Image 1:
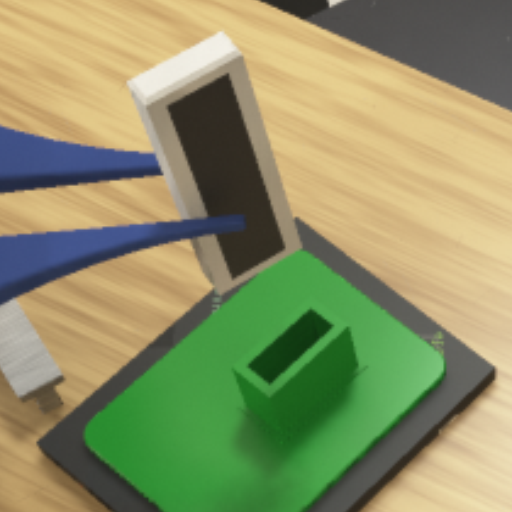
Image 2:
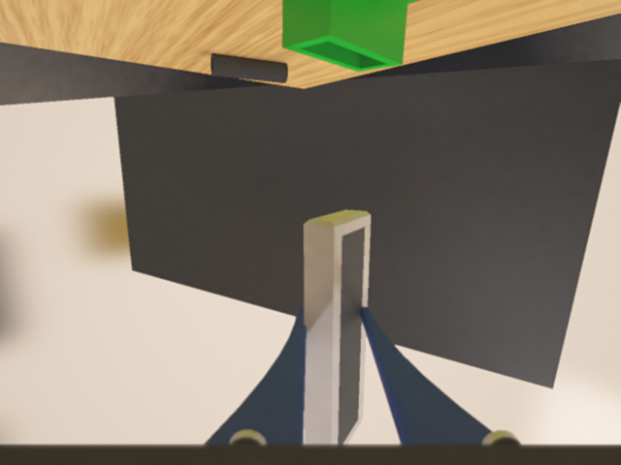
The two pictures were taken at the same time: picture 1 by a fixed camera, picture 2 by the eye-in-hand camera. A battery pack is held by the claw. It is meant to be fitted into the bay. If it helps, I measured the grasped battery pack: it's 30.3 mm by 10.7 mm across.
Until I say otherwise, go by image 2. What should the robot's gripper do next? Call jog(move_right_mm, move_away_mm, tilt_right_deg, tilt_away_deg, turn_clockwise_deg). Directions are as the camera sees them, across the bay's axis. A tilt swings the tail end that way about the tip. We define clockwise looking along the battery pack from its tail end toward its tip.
jog(-0.6, 3.5, -2, 2, -13)
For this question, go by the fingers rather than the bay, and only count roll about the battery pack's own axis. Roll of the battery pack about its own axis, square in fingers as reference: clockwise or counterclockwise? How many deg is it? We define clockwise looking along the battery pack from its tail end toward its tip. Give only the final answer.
Counterclockwise, 30°
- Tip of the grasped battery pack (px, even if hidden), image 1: [253, 262]
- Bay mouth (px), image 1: [290, 345]
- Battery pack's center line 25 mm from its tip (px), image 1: [236, 214]
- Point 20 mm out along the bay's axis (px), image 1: [280, 314]
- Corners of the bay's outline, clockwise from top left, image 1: [246, 365], [310, 307], [334, 326], [269, 384]
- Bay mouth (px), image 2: [346, 56]
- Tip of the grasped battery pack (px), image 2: [340, 215]
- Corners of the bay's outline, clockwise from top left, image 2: [298, 48], [328, 41], [388, 64], [360, 68]
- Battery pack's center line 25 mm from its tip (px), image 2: [338, 284]
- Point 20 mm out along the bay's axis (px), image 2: [343, 123]
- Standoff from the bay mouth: 50.2 mm
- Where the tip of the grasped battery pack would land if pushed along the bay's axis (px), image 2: [348, 53]
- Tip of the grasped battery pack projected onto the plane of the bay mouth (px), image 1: [280, 346]
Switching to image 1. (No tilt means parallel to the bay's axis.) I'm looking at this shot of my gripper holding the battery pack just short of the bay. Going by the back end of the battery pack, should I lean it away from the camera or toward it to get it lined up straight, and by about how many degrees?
Toward the camera, 2°
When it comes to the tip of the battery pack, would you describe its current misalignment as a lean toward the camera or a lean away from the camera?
Toward
